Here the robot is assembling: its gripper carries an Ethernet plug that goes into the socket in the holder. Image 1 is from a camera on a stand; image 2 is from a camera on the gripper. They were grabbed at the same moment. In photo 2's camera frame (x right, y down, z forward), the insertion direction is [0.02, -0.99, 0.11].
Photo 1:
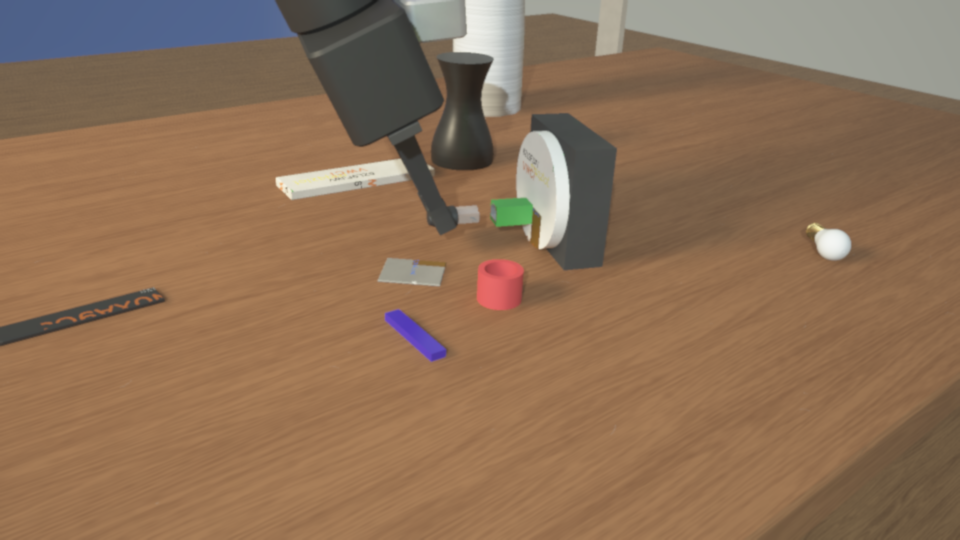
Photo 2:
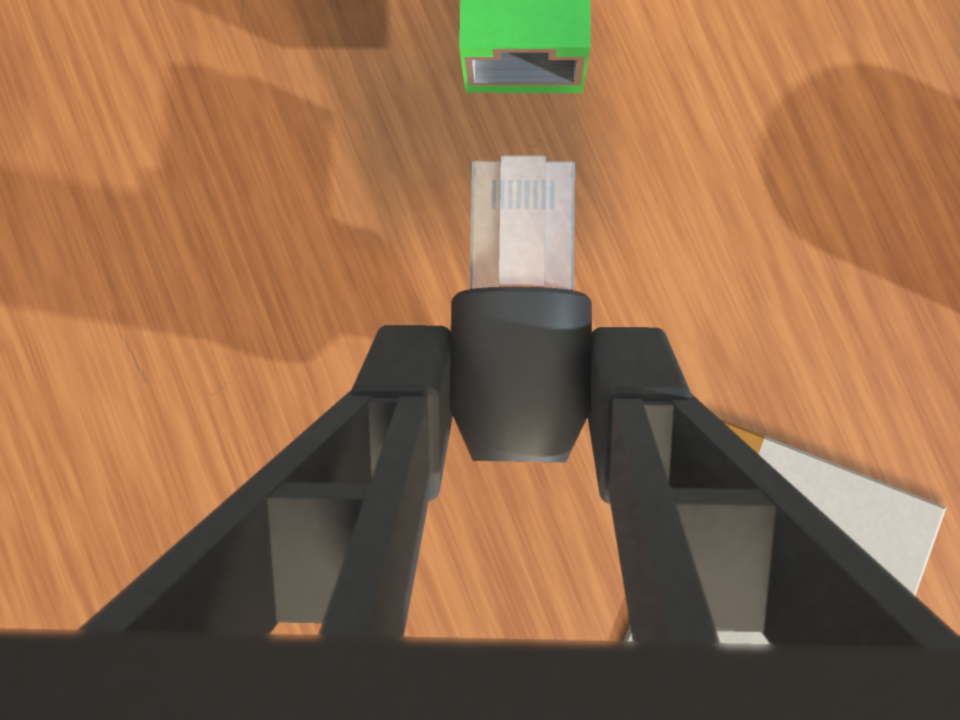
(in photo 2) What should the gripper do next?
It's lined up and straight, so slide it straight in.
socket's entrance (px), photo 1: [493, 213]
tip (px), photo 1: [477, 214]
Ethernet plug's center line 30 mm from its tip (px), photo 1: [433, 217]
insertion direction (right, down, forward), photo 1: [0.96, -0.09, 0.26]
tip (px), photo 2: [523, 168]
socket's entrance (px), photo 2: [524, 71]
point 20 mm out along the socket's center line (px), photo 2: [522, 238]
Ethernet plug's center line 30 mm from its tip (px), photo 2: [519, 426]
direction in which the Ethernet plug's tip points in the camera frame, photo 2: [0.02, -0.99, 0.10]
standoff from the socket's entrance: 11.6 mm
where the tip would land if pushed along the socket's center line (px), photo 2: [524, 71]
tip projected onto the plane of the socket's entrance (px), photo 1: [493, 213]
